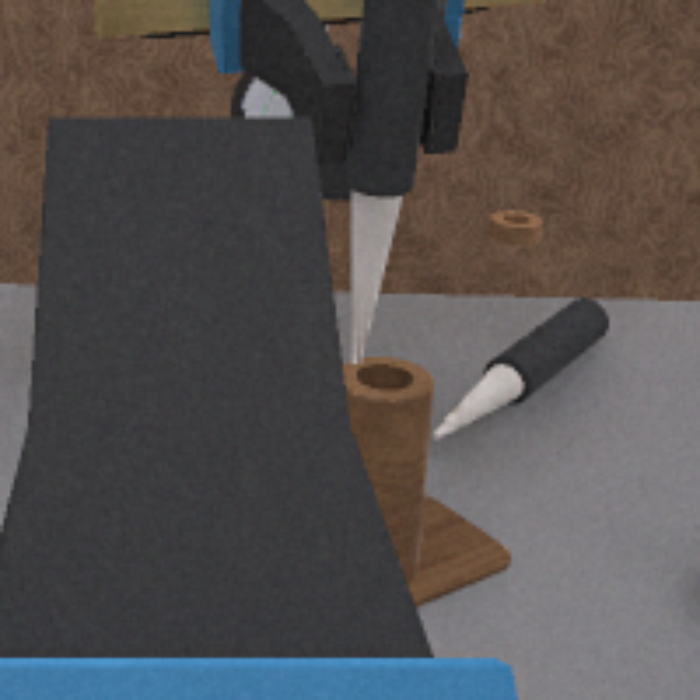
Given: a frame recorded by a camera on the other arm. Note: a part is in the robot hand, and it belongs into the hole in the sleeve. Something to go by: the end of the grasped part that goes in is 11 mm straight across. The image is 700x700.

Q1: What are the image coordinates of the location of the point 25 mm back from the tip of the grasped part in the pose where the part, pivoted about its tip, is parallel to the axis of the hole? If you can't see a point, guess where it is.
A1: (362, 258)
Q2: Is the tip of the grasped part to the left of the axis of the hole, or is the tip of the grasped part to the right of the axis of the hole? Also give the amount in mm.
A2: Left, 6 mm
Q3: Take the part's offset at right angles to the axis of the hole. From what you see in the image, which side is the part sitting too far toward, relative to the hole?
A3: The left
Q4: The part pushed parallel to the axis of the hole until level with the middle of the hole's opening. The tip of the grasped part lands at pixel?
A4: (356, 363)
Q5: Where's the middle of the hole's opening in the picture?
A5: (384, 377)
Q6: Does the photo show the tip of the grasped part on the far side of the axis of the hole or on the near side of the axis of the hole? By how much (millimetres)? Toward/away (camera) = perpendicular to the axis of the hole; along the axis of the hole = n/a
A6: Far side, 6 mm
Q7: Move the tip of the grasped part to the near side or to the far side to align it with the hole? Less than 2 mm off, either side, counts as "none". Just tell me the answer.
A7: Near side
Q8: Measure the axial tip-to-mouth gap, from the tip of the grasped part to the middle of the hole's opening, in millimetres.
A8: 0 mm
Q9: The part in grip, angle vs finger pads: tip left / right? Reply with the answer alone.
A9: Left
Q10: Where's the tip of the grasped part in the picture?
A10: (356, 362)
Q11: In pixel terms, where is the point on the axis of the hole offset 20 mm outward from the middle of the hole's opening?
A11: (390, 292)
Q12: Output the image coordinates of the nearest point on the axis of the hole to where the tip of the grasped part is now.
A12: (384, 376)
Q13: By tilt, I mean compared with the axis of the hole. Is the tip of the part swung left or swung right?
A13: It's swung left.
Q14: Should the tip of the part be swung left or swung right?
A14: It should be swung right.
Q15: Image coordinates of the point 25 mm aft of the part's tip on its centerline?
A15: (369, 258)
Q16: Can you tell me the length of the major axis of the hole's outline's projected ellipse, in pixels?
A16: 58 px
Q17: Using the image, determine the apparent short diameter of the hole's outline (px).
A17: 25 px
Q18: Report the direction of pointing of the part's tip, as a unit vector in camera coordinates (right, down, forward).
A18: [-0.05, 0.93, 0.36]
